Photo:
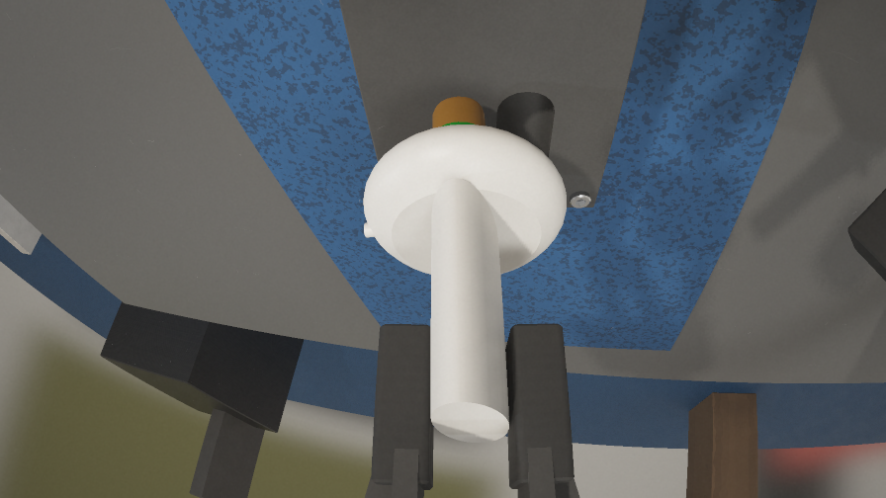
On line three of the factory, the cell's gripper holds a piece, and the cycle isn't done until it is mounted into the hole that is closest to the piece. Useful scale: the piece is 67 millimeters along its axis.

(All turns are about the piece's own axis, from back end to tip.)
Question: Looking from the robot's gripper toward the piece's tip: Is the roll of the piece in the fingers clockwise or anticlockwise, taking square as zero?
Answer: Anticlockwise
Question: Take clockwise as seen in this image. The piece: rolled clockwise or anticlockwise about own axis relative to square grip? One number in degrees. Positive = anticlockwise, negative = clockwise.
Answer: +7.0
